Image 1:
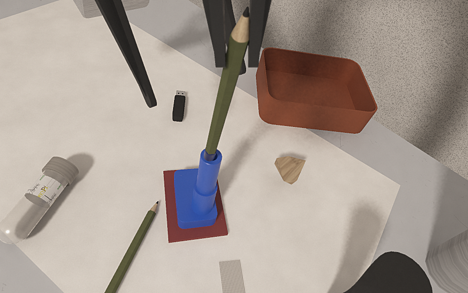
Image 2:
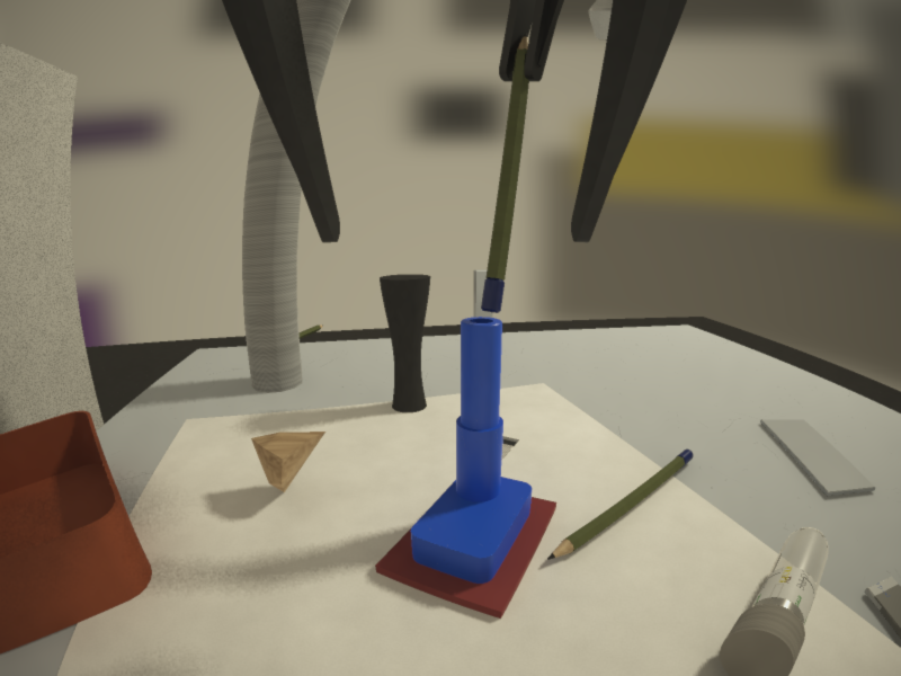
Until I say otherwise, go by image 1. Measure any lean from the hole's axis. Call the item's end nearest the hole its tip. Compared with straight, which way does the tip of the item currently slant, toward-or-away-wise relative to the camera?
Away from the camera
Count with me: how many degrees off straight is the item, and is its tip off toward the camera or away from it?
14.3 degrees, away from the camera.
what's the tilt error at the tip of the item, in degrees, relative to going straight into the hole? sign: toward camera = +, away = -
-14.3°
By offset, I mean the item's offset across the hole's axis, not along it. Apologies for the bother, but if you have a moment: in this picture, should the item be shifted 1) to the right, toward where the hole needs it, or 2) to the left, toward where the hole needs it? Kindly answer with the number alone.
1
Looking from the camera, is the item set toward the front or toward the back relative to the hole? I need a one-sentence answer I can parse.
It is set toward the front.
